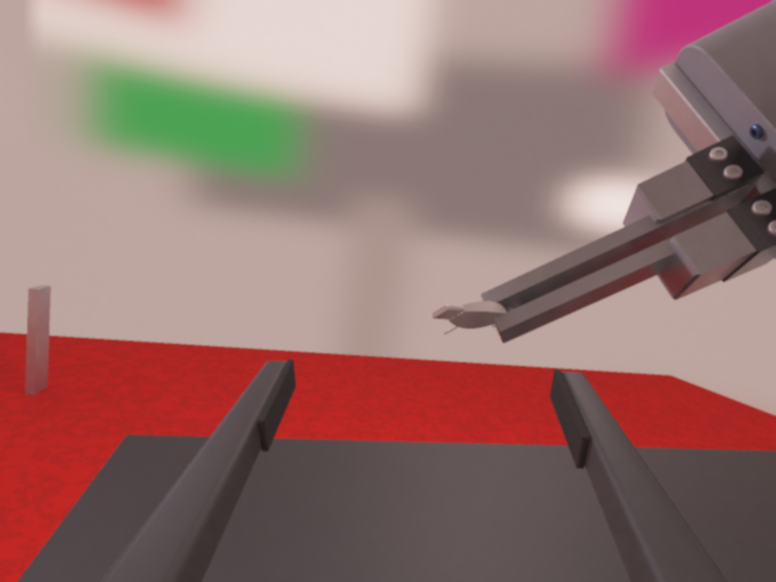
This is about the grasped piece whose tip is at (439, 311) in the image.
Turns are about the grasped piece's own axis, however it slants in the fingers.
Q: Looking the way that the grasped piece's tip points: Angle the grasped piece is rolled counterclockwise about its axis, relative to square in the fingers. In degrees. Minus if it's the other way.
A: 0
